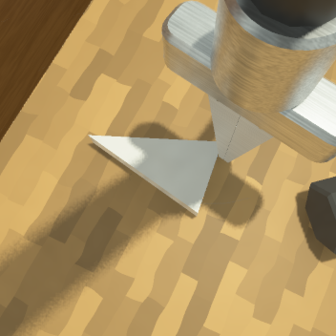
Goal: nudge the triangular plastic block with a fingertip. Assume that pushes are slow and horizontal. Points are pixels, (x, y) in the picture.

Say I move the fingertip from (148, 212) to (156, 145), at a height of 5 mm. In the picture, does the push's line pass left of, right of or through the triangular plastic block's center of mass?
Left of it

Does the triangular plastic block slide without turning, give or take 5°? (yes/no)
no
